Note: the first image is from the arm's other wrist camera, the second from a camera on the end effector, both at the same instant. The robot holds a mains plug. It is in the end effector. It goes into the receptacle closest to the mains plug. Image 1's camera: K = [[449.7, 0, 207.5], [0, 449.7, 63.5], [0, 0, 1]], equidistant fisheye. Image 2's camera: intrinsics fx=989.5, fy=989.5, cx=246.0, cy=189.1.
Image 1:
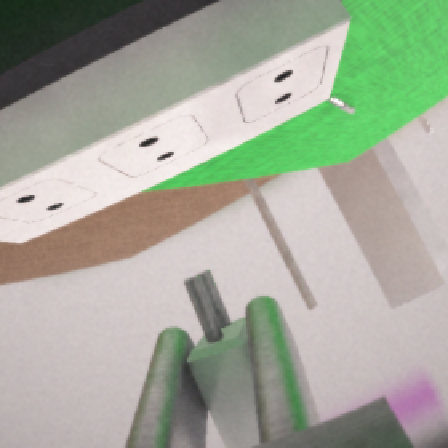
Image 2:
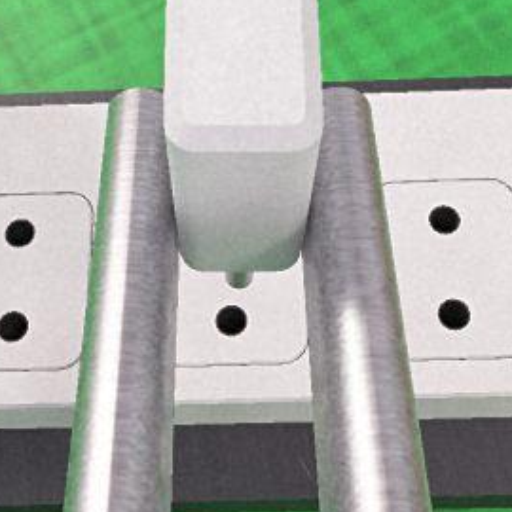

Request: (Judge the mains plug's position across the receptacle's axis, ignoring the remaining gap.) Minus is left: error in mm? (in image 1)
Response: -4.1 mm

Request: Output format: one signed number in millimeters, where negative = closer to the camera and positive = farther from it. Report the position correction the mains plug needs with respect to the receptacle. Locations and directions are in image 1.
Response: 3.3

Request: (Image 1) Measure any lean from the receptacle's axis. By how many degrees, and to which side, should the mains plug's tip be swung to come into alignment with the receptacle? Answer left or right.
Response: 3 degrees, left

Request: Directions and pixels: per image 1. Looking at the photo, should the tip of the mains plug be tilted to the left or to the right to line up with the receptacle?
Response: To the left.

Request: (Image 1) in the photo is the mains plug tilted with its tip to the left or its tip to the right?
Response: right

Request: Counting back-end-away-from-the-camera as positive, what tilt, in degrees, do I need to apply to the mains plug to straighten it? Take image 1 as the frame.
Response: -2 degrees

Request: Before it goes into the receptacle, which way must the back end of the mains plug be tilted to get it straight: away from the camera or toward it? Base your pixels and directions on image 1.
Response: The back end must be tilted 2° toward the camera.
